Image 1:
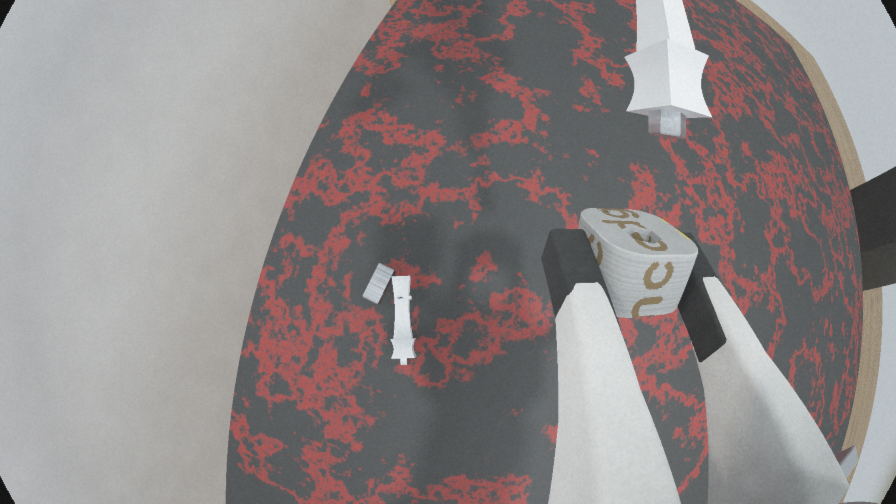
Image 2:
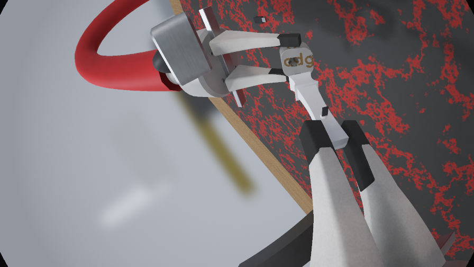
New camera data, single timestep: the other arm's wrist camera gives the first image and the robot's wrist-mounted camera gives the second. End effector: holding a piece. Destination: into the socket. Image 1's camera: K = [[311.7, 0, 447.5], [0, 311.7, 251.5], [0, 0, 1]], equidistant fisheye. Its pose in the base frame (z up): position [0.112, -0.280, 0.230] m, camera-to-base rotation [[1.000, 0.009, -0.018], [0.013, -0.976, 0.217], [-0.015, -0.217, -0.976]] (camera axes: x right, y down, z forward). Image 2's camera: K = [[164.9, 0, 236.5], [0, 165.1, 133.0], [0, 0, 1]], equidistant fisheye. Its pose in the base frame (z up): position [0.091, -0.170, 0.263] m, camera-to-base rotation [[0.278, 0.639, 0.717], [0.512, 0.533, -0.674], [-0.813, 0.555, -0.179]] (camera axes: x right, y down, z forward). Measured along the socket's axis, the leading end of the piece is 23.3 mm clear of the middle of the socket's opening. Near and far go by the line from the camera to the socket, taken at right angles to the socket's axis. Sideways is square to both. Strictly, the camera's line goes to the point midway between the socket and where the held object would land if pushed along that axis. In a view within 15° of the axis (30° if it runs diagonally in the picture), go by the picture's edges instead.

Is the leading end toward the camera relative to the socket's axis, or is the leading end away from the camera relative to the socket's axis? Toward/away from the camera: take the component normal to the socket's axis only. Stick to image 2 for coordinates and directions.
Away

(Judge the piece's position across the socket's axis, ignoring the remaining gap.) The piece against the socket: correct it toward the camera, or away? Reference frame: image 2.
toward the camera

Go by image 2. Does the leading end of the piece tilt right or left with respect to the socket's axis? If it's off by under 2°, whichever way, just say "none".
Left

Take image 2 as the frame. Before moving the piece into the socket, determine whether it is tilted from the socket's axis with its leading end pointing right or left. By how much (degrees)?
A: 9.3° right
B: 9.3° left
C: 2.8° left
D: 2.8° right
B
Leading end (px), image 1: (667, 136)
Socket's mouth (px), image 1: (642, 234)
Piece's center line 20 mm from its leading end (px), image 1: (664, 49)
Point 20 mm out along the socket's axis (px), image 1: (659, 149)
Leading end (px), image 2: (298, 77)
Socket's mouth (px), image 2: (293, 62)
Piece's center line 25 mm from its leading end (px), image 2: (310, 96)
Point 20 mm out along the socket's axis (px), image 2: (297, 73)
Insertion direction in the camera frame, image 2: [0.13, -0.77, 0.63]
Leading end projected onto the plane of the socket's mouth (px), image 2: (293, 63)
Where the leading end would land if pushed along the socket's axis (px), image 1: (647, 234)
